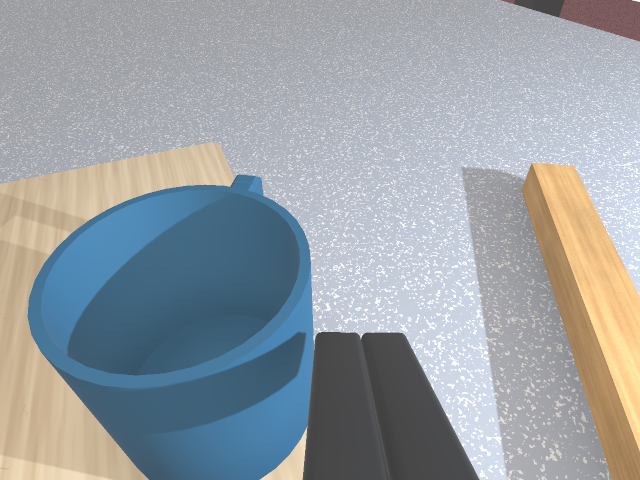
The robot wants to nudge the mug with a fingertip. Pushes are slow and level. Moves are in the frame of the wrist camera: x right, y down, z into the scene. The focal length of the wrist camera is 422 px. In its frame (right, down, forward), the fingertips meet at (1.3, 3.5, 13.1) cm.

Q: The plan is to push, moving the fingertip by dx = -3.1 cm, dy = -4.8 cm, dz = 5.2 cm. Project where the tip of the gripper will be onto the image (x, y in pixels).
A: (278, 211)

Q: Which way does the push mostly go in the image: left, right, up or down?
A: up

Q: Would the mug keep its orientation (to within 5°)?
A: No.
